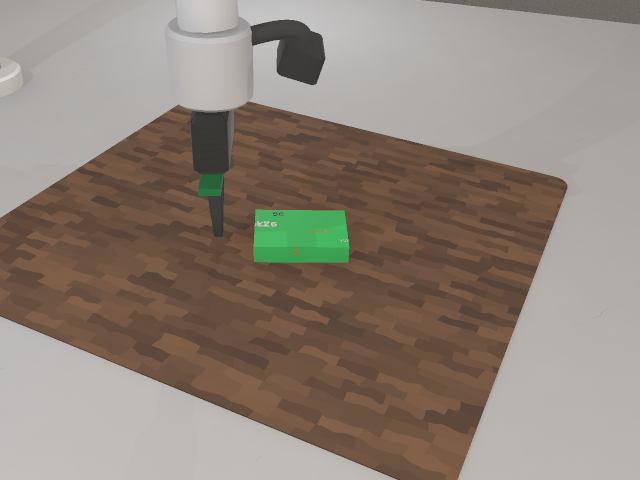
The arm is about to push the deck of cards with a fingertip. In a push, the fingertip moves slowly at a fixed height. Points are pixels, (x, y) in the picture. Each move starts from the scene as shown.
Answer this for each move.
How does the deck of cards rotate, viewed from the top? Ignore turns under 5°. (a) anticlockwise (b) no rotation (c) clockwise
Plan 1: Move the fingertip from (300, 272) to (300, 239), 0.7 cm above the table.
b
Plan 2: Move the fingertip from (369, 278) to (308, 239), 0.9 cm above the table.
a
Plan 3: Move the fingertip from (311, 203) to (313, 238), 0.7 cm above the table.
c
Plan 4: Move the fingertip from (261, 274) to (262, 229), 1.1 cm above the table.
c
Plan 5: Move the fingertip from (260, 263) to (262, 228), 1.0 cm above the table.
c
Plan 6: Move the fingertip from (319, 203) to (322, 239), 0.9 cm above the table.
c
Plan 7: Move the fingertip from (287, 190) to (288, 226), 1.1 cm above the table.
a
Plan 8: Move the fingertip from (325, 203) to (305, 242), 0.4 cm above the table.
c
